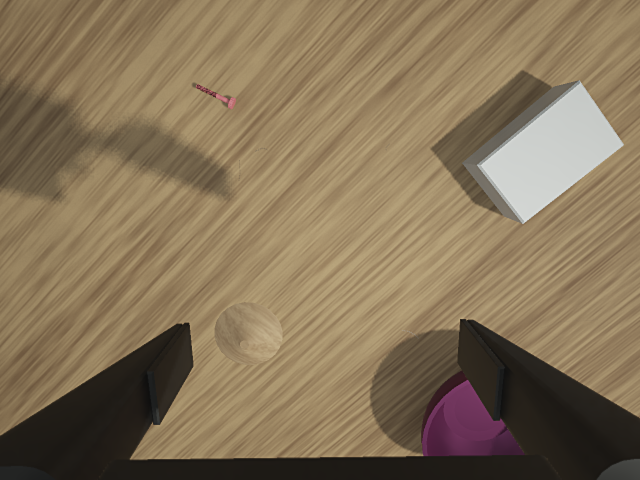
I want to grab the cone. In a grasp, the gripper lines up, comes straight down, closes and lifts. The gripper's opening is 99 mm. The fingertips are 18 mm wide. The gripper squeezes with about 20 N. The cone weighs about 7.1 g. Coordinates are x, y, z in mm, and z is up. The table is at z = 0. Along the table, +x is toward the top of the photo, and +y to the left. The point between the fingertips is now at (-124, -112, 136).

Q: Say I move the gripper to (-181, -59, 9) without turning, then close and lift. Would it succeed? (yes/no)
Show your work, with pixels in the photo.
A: Open fingertips: (178, 331) and (318, 329)
Their height above the table: 9 mm
Way in: clear.
The fingers overlap it by 7 mm from their tips.
They meet a corner or a slope.
That's too steep for friction to hold.
Answer: no

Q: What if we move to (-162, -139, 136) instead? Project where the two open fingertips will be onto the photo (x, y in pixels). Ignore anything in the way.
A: (267, 432) and (520, 429)

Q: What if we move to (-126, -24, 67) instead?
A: (68, 284) and (252, 281)

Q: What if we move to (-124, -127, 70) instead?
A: (259, 284) and (446, 281)
